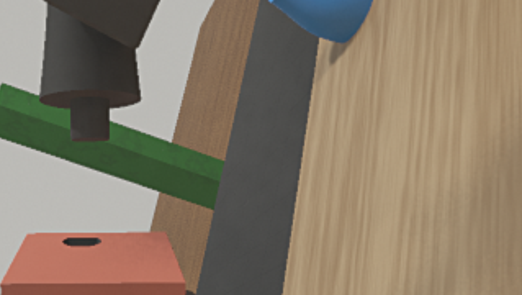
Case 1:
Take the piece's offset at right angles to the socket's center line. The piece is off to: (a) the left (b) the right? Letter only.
b
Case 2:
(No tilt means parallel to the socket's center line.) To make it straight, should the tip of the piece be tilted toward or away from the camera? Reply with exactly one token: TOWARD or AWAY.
AWAY
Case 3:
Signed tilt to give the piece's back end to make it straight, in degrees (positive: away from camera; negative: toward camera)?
-12.7°
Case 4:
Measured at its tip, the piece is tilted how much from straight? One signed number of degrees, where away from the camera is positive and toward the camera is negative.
-12.7°
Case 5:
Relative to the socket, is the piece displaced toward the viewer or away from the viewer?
Toward the viewer
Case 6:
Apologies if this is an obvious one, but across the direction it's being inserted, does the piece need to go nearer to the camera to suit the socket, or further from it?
further
